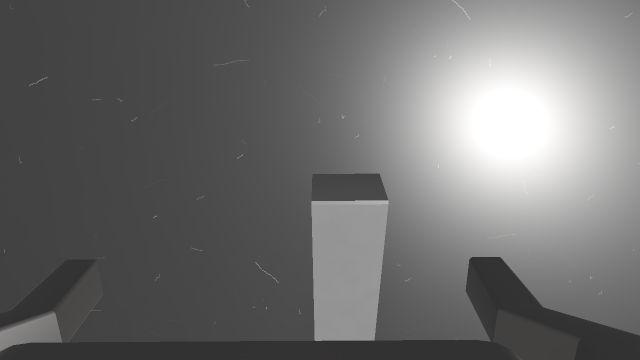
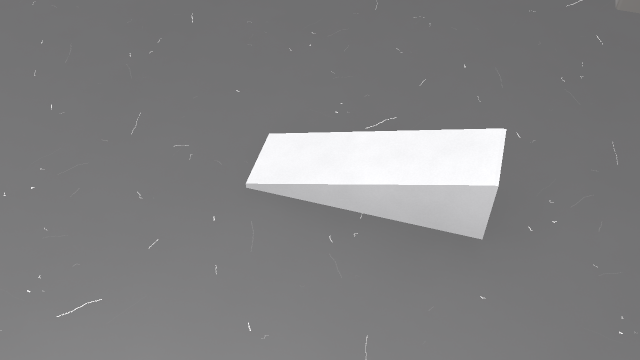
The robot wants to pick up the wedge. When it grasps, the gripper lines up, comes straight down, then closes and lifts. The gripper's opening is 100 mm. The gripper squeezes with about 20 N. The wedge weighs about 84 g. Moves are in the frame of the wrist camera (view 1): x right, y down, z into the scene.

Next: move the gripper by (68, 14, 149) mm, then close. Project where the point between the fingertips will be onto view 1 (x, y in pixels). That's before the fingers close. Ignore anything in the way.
(420, 249)

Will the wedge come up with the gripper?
No
